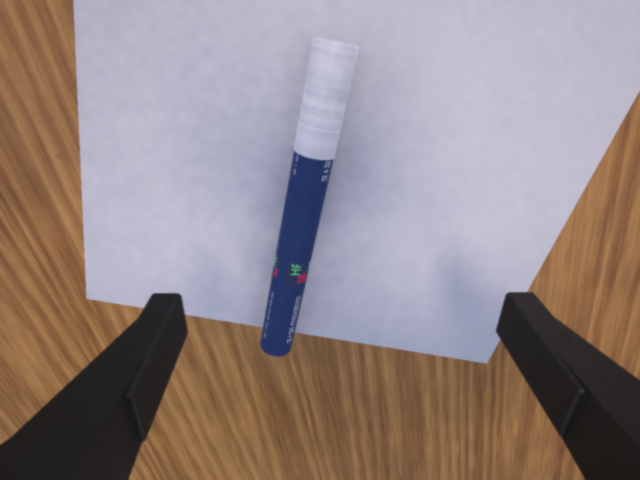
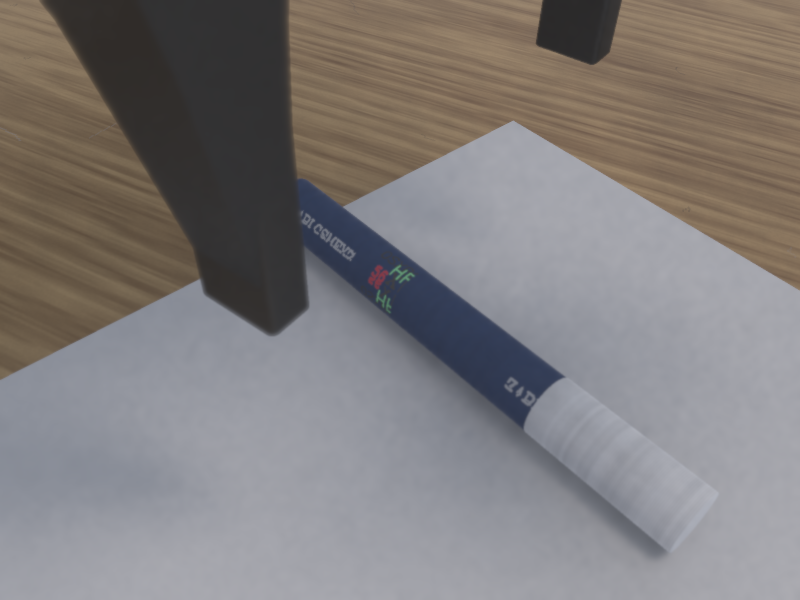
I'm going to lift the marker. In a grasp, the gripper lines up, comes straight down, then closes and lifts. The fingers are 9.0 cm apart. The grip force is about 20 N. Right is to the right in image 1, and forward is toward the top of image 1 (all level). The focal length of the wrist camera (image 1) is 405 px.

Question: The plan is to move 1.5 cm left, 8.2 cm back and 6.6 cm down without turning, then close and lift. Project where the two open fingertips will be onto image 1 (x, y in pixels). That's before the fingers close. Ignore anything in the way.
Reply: [215, 361] and [387, 360]

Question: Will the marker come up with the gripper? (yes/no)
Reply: no

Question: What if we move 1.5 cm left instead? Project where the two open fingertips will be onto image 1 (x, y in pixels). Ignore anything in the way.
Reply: [130, 314] and [447, 313]
